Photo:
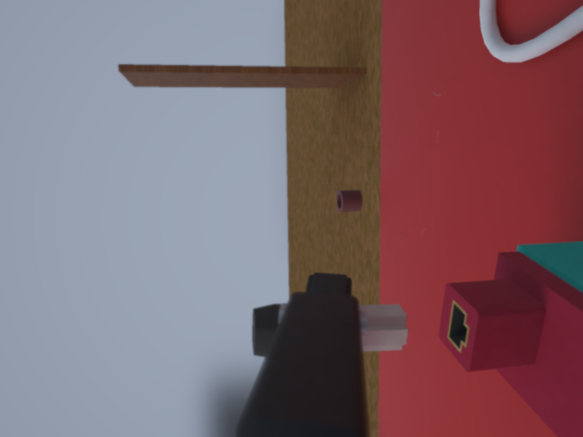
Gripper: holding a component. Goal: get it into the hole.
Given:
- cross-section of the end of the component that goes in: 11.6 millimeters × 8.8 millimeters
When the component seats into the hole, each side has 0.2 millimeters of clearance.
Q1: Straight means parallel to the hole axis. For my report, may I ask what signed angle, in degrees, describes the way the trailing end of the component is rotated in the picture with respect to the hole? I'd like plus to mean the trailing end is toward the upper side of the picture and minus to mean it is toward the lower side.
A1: +2.6°
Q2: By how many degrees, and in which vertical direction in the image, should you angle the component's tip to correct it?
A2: 2.6° up
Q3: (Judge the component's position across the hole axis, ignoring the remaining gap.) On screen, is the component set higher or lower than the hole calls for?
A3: higher
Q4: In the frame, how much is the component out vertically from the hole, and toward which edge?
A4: 1.1 mm, toward the top edge
